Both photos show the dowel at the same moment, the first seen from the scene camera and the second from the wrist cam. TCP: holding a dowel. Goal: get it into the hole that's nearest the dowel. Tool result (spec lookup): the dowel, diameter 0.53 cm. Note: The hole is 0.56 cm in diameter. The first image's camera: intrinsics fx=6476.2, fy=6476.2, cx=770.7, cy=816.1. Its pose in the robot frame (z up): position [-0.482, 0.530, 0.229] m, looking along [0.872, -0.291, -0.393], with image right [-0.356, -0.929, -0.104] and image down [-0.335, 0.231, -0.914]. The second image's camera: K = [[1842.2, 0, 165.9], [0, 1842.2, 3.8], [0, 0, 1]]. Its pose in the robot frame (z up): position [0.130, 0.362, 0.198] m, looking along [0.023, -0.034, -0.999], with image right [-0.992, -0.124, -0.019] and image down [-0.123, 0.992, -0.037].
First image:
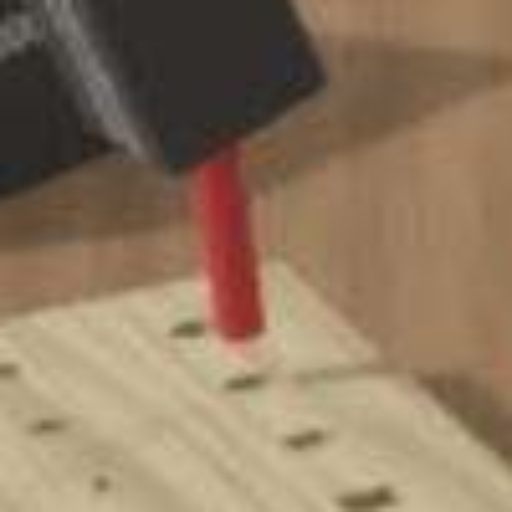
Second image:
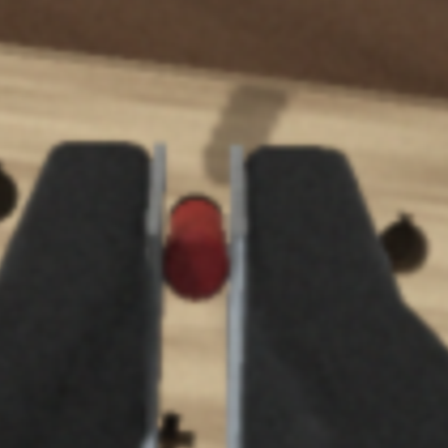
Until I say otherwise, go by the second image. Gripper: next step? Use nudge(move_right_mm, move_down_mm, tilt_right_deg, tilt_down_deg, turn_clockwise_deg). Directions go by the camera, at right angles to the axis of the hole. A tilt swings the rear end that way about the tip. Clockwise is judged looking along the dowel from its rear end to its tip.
nudge(-0.1, -0.1, 0, 0, 0)
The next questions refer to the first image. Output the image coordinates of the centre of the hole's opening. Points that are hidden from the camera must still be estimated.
(249, 382)
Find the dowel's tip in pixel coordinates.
(242, 335)
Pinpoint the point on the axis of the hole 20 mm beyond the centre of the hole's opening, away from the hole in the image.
(223, 196)
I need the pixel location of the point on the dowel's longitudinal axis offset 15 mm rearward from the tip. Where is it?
(222, 195)
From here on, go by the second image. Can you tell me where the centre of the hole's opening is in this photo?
(196, 222)
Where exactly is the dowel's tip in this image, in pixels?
(196, 227)
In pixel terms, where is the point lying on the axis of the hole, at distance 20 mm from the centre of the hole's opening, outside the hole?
(195, 240)
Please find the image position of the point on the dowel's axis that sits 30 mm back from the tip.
(196, 259)
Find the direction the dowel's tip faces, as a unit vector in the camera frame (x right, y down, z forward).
[0.02, 0.04, 1.00]
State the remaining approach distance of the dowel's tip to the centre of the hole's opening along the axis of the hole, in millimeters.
5.1 mm
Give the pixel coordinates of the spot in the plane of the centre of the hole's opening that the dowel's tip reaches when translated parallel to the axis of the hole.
(196, 223)
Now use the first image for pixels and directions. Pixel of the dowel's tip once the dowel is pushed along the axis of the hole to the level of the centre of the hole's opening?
(249, 383)
